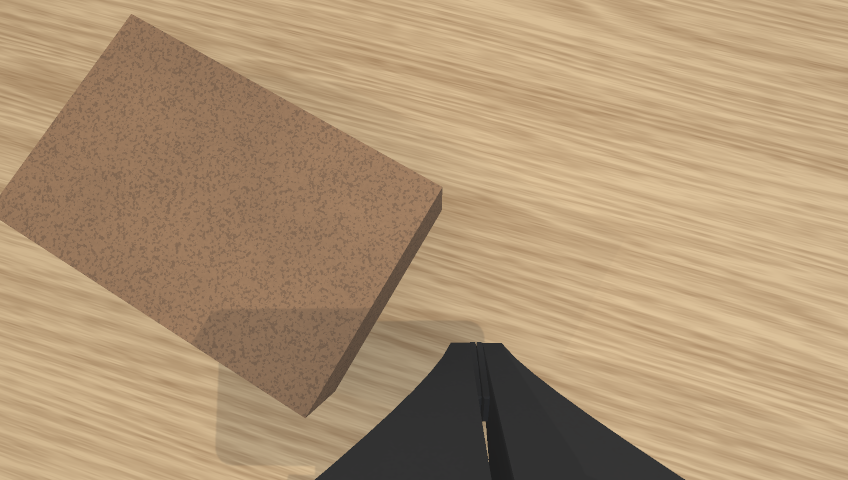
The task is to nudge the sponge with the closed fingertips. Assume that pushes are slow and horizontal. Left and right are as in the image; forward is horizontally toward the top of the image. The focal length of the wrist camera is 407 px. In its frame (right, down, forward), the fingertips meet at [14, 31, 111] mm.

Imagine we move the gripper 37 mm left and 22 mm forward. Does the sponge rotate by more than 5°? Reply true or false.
false
